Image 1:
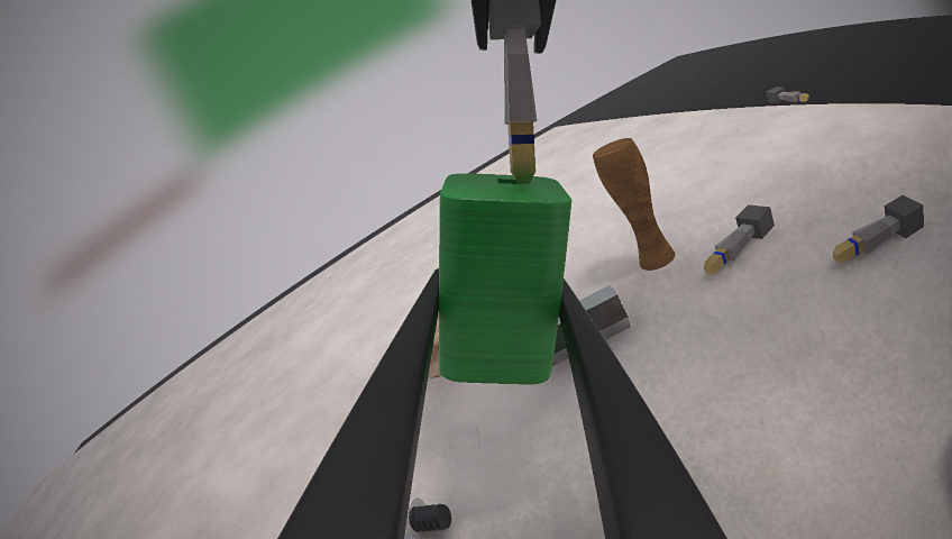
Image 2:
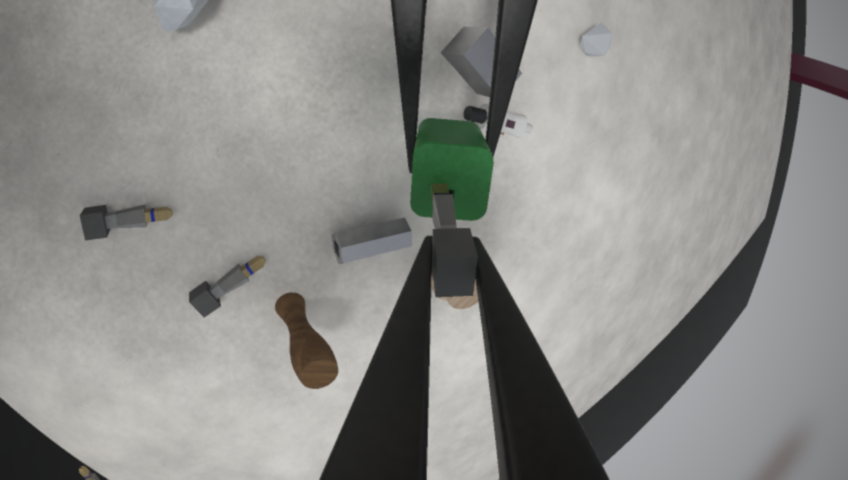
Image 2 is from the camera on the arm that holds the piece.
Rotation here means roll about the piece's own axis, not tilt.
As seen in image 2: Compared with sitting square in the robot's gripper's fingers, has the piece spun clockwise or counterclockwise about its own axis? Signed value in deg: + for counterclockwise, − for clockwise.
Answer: -0.4
